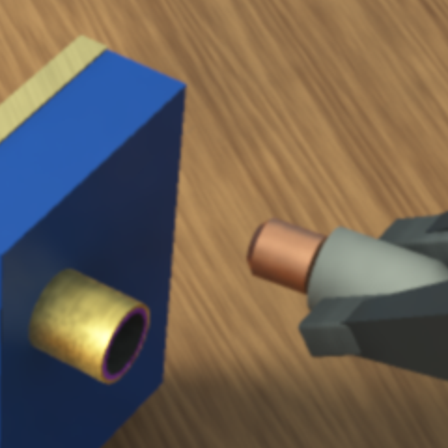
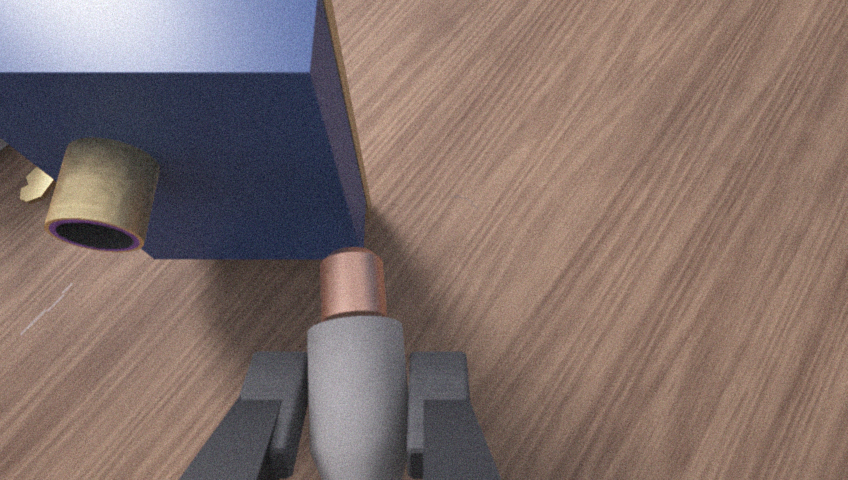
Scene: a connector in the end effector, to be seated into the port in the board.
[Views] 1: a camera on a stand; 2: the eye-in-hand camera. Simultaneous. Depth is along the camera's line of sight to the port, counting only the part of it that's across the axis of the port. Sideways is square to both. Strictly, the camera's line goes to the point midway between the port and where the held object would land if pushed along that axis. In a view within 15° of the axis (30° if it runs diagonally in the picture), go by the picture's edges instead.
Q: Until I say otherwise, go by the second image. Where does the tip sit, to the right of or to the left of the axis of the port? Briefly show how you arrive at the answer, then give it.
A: Tip at [351, 255], port at [95, 236]
Gap along the axis ≈ 0.6 mm
Pushed straight in, it lands at [351, 252]
Its miss has a component of 254.8 px to the right
Scale that way ≈ 5.96 px/mm
Offset = 254.8 / 5.96 = 42.8 mm
Final answer: Right
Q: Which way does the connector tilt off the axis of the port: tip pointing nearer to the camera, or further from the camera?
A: Further
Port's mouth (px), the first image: [125, 343]
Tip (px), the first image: [256, 243]
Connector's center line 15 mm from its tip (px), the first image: [331, 270]
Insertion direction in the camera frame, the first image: [-0.80, -0.41, 0.43]
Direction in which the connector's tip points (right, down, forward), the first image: [-0.86, -0.34, 0.38]
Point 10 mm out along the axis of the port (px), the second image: [81, 292]
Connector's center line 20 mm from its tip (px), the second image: [357, 364]
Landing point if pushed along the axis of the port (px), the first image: [253, 242]
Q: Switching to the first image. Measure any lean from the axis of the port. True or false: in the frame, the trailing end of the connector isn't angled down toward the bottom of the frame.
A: True
